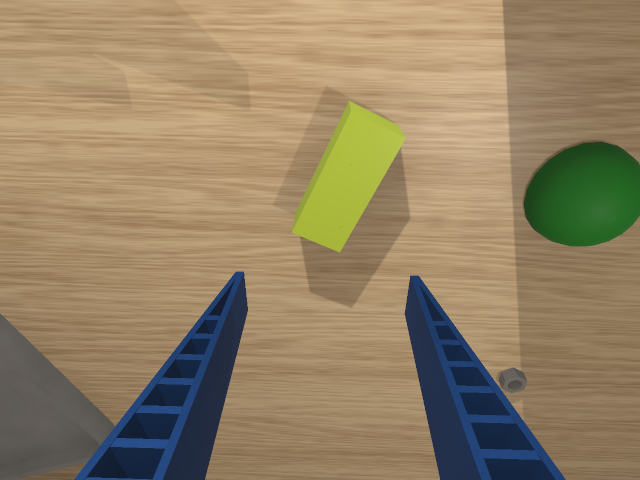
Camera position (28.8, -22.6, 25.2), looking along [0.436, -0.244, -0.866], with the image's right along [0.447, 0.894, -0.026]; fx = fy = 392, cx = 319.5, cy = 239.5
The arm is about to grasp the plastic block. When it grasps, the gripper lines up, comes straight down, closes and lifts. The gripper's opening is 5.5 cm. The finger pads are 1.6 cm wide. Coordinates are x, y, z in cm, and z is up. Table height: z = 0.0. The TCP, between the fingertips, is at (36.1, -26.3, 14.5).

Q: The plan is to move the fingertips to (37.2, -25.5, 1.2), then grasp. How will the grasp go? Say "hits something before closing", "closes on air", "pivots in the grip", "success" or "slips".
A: success

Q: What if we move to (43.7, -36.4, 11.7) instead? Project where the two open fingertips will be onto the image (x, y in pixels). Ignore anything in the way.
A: (173, 423) and (273, 426)

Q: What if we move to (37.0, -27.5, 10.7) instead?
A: (251, 262) and (375, 264)
